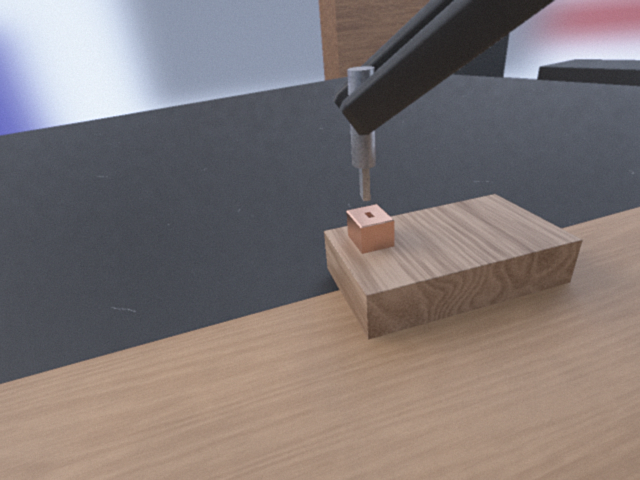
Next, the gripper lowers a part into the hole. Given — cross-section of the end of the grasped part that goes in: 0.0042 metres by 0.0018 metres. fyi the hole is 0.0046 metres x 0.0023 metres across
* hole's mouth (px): (369, 214)
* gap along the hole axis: 17.3 mm
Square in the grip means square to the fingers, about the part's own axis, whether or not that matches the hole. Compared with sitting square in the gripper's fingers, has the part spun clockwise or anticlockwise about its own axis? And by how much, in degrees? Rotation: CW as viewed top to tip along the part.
Unclear from this view: somewhere between 23° clockwise and 7° anticlockwise. I'd look again from closer, or from another side.
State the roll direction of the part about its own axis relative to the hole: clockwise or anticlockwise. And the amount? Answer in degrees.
Hard to tell from this view: probably between 23° clockwise and 7° anticlockwise. A closer look or another angle would help.
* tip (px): (365, 197)
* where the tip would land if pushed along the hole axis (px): (367, 254)
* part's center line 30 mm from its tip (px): (360, 73)
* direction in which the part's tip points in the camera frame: [0.09, 0.87, 0.49]
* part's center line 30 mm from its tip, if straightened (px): (360, 73)
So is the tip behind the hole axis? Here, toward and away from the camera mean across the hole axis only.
no
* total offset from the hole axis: 25.3 mm
